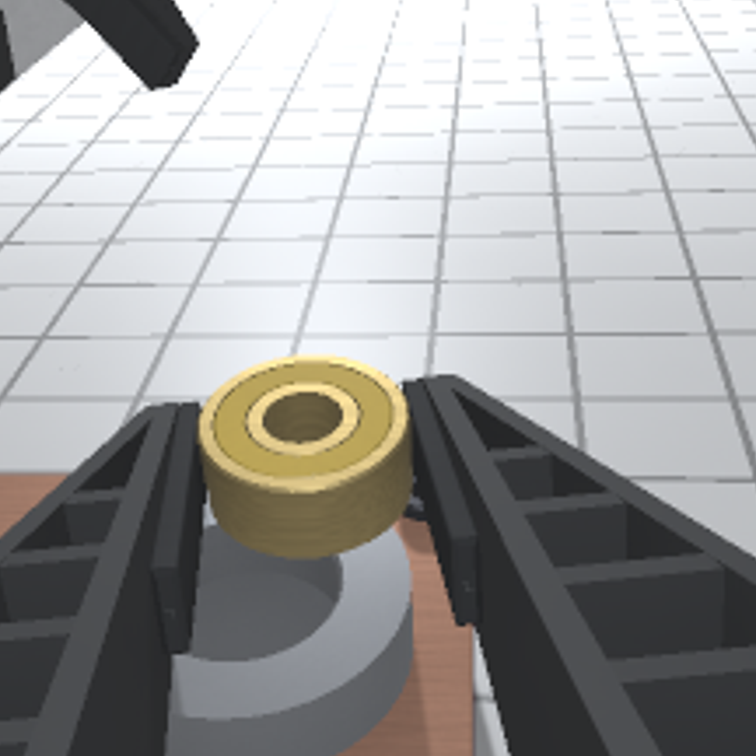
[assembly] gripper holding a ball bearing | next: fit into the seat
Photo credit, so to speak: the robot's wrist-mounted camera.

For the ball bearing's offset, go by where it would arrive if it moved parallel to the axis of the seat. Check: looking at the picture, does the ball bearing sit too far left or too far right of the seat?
Too far right
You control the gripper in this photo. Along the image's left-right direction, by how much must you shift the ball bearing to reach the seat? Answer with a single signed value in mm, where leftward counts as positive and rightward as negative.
+8.1 mm
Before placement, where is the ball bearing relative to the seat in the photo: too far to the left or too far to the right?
It's too far to the right.
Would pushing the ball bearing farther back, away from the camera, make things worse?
Yes
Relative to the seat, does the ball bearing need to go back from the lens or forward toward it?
Forward toward the lens, 1.5 mm.
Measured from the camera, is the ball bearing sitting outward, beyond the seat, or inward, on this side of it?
Outward
